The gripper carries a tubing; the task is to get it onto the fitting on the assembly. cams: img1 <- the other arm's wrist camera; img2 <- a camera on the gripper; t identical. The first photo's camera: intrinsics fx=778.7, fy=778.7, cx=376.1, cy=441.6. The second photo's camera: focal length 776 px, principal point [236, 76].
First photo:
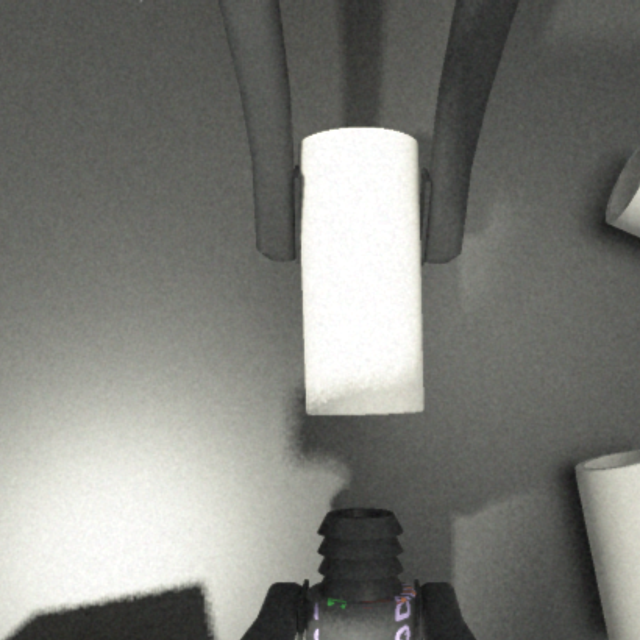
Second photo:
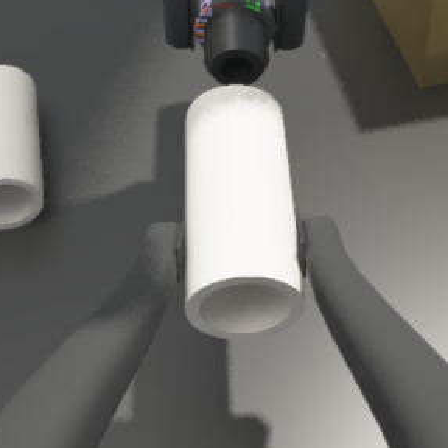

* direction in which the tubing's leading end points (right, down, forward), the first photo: [0.03, 1.00, 0.07]
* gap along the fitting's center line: 19.5 mm
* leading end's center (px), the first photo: [365, 412]
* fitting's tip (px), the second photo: [236, 68]
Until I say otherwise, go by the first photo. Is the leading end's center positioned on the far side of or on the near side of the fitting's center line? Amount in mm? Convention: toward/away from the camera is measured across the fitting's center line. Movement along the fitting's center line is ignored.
2.2 mm to the near side
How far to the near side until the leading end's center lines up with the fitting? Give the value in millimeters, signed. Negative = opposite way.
-2.2
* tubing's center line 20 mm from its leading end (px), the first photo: [362, 305]
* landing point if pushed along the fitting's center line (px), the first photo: [365, 515]
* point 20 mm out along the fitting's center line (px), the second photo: [238, 126]
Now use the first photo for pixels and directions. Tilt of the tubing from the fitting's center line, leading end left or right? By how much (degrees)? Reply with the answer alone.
1 degree right
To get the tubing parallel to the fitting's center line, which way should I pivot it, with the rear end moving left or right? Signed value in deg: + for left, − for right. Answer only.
-1
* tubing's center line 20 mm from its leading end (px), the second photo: [238, 186]
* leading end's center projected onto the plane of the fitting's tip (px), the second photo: [232, 62]
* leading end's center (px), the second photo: [234, 118]
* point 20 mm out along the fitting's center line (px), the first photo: [359, 409]
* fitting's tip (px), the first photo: [360, 513]
